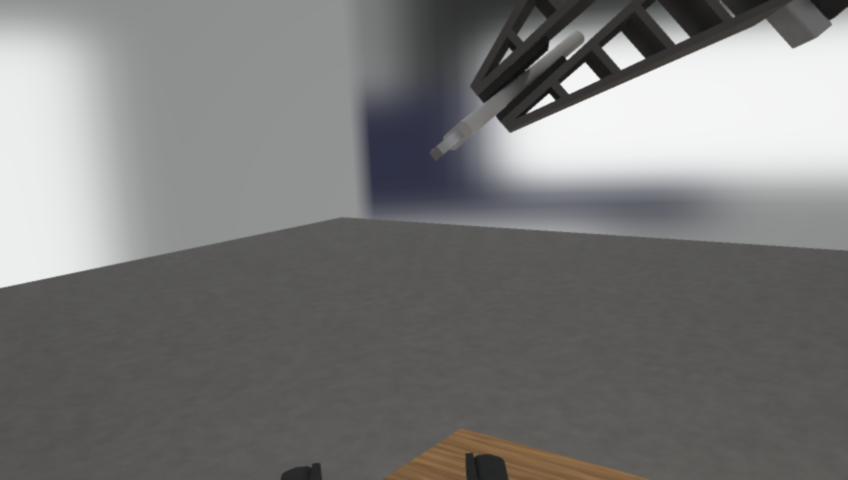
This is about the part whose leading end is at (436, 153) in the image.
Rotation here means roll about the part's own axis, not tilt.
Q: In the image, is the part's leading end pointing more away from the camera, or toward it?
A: Toward
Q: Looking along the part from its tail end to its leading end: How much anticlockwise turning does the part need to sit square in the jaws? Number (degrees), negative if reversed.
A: -4
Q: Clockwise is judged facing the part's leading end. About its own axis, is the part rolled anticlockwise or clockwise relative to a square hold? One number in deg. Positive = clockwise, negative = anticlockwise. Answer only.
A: 4
